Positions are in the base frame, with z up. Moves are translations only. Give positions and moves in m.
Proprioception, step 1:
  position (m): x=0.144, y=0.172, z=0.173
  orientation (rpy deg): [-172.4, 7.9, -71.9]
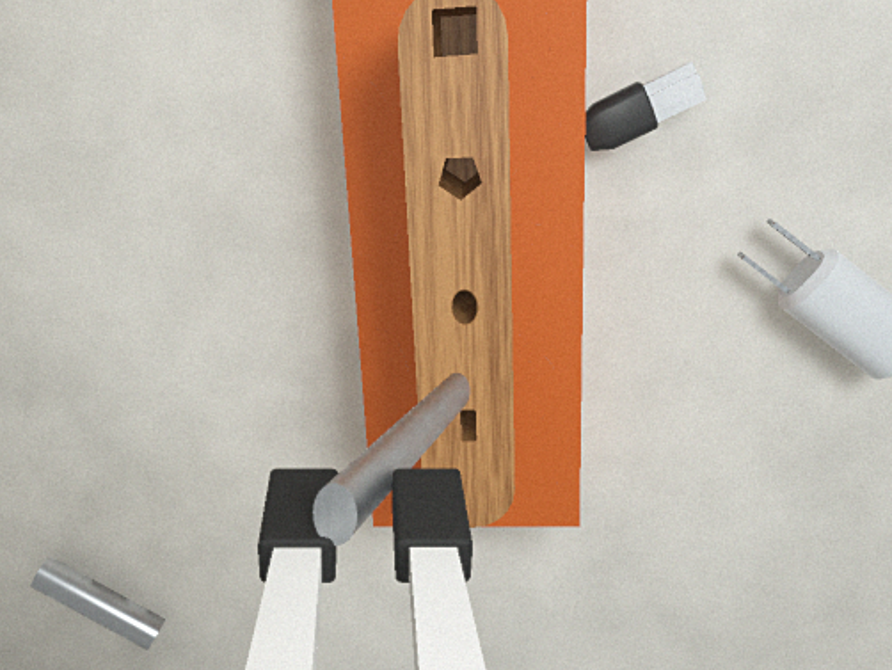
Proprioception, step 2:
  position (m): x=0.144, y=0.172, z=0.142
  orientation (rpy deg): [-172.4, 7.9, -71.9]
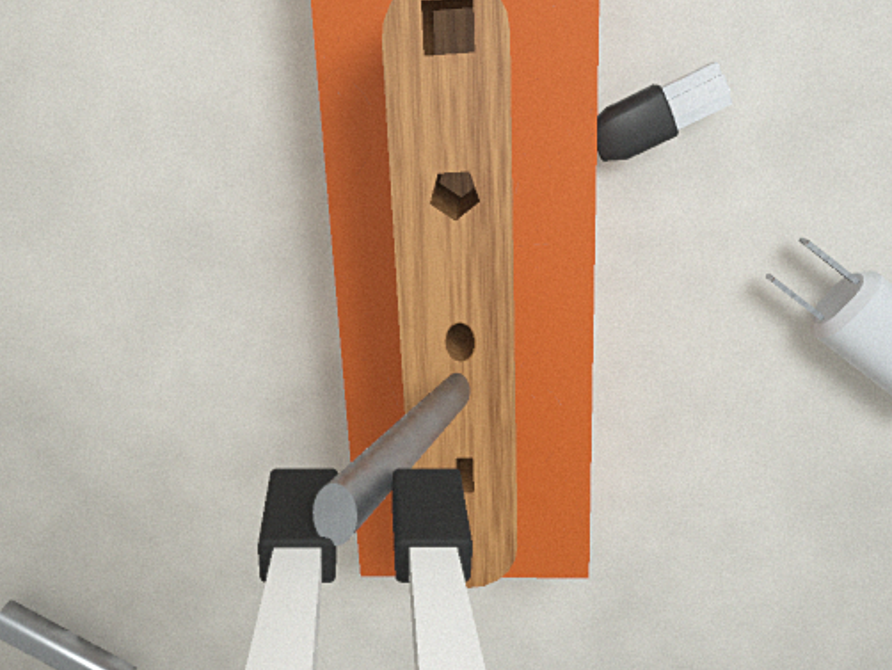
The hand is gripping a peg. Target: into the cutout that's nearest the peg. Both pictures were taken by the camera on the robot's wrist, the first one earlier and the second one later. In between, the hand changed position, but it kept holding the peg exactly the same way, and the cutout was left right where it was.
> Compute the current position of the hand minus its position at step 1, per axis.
x=0.000, y=0.000, z=-0.031
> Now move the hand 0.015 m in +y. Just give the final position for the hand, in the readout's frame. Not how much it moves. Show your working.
Now at x=0.144, y=0.172, z=0.142
Move by x=0.000, y=0.015, z=0.000
x: 0.144 + 0.000 = 0.144
y: 0.172 + 0.015 = 0.187
z: 0.142 + 0.000 = 0.142
Final answer: x=0.144, y=0.187, z=0.142
